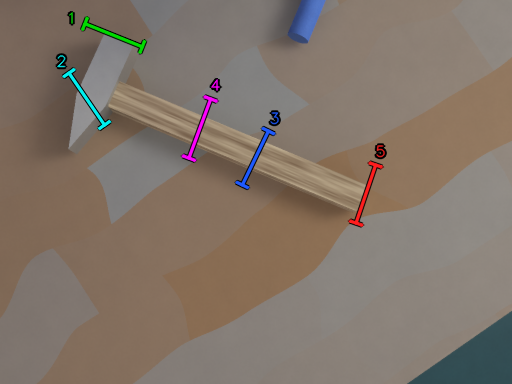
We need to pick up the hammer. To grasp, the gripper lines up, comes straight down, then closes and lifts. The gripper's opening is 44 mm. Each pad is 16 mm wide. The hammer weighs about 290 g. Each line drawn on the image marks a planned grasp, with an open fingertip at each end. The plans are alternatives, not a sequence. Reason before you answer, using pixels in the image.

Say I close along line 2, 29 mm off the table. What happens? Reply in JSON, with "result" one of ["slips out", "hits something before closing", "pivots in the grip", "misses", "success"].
Open fingertips: [69, 73] and [104, 125]
Way in: clear.
Between the pads: nothing. They close 7 mm short of it.
Answer: {"result": "misses"}

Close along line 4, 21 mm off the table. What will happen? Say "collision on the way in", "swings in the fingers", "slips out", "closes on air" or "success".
Open fingertips: [188, 158] and [210, 98]
Way in: clear.
Between the pads: nothing. They close 4 mm short of it.
Answer: closes on air

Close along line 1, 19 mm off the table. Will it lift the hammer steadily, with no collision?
Open fingertips: [84, 23] and [142, 46]
Way in: clear.
The fingers overlap it by 3 mm from their tips.
Width at the pads: 21 mm
Once gripped, the pads press on it head-on.
Weight: about 290 g
Center of mass: [120, 93], 35 mm horizontally from the middle of where it's gripped
The pads can hold that.
Answer: Yes.
